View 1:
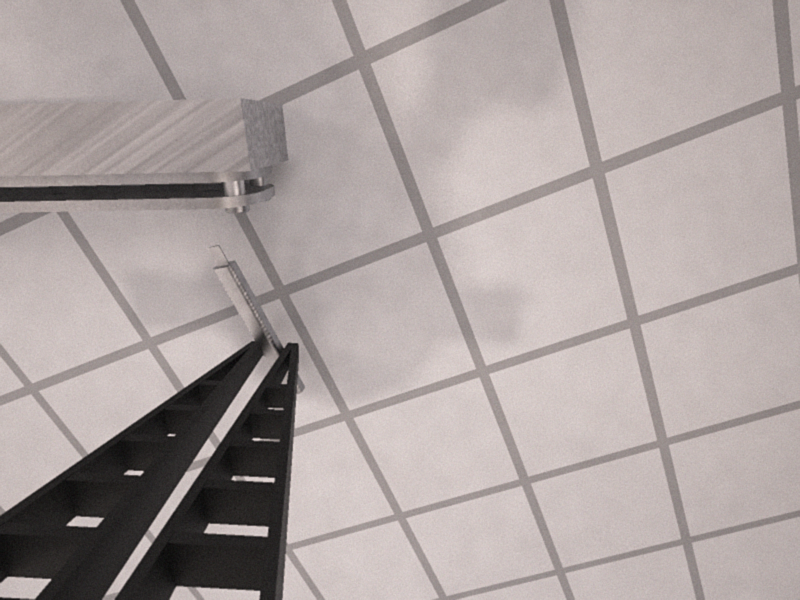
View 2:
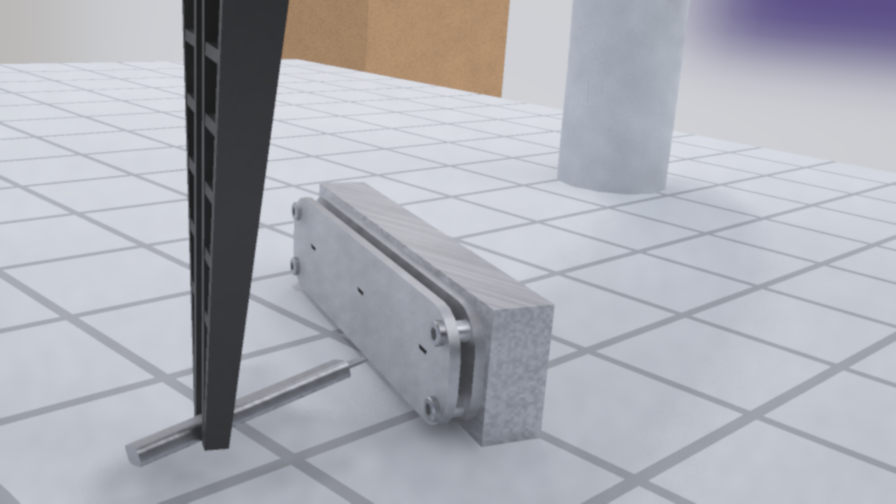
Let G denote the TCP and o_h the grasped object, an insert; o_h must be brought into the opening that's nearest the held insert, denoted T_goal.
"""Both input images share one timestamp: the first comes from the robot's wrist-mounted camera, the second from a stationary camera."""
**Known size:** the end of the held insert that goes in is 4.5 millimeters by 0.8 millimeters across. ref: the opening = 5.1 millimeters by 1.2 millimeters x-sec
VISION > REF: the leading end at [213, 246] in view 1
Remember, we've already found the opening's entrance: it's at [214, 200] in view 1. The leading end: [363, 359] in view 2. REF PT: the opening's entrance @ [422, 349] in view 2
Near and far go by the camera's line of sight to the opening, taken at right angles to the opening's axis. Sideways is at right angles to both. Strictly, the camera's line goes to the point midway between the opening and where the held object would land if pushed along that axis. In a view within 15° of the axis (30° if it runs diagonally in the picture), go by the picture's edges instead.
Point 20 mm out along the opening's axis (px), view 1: [226, 270]
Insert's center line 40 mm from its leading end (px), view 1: [274, 353]
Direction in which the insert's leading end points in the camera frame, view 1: [-0.31, -0.83, -0.47]
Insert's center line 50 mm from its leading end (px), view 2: [164, 443]
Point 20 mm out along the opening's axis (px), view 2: [341, 357]
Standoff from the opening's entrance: 13.3 mm
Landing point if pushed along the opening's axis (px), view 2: [416, 353]
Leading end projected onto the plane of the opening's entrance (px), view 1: [205, 199]
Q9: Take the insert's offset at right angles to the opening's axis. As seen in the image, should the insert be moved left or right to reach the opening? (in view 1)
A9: Right
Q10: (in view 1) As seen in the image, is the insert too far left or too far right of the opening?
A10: Too far left
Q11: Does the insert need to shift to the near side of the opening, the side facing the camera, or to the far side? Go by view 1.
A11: near
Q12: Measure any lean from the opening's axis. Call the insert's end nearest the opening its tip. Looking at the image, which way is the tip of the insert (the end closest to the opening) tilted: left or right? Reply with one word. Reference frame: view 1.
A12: left
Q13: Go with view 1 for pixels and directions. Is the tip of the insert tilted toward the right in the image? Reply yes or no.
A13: no
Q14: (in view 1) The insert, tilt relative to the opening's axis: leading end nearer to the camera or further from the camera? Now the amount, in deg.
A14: Nearer, 1°
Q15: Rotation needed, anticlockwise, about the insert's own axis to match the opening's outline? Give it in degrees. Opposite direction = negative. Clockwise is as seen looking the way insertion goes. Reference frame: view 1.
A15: -16
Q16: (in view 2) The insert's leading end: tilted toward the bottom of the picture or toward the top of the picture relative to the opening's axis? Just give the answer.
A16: Up
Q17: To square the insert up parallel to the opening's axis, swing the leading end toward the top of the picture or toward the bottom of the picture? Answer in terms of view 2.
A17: Down
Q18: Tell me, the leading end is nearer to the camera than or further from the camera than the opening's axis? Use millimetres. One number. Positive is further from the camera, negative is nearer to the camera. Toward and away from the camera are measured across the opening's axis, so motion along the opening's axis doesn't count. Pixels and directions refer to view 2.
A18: 4.3
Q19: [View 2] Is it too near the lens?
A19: No
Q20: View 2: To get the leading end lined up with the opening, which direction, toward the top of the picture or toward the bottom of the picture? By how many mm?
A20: Up, 0.8 mm
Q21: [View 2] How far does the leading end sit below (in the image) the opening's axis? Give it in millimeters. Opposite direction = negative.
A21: 0.8
